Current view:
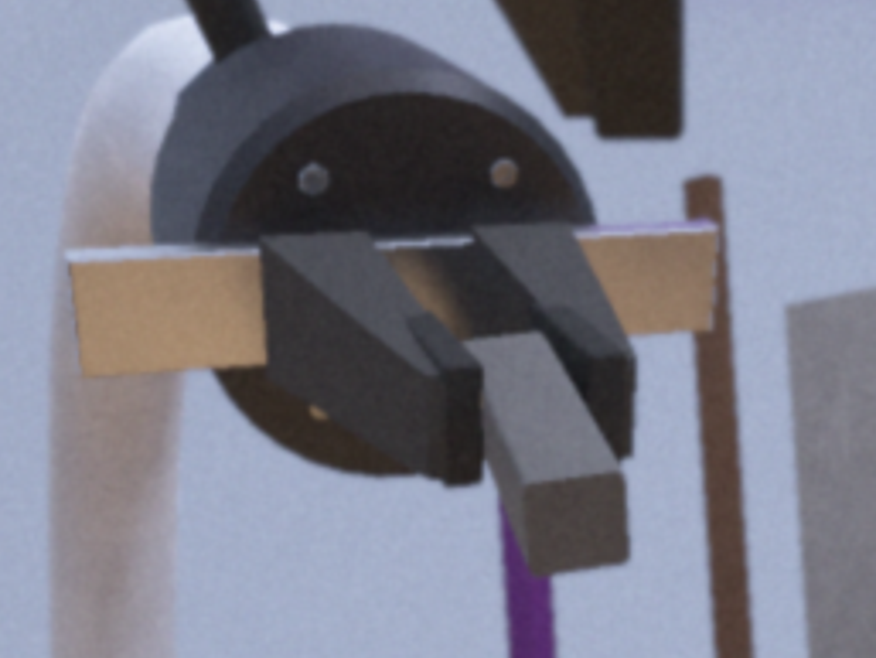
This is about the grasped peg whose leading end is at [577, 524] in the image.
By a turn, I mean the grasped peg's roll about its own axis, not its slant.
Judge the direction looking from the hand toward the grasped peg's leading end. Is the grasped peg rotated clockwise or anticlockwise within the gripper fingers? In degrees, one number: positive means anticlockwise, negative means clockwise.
-6
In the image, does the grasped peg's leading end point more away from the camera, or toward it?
Toward
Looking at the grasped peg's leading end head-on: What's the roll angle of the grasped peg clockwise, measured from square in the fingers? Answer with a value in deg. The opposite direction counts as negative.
-6
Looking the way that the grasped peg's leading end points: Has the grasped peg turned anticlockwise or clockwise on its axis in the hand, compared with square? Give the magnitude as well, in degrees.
6° clockwise
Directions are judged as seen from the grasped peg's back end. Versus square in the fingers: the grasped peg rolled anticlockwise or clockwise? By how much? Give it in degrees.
6° clockwise
